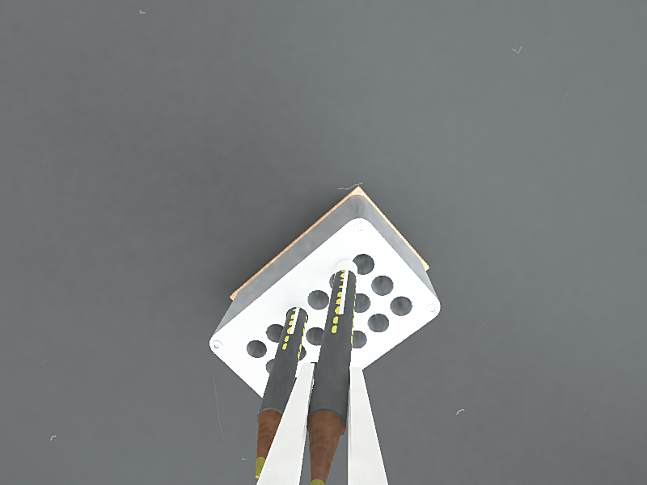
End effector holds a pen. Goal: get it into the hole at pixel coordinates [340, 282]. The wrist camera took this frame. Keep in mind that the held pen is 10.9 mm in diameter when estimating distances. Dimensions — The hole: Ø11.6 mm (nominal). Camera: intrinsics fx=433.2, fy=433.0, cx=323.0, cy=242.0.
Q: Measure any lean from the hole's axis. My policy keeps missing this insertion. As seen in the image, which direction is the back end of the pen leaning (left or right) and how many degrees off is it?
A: Left, 2 degrees
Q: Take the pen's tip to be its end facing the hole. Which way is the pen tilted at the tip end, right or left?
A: Right
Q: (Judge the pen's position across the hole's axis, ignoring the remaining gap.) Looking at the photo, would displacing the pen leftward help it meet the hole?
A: Yes
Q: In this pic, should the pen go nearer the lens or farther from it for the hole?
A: Farther
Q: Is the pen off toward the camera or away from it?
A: toward
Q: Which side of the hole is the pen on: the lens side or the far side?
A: the lens side
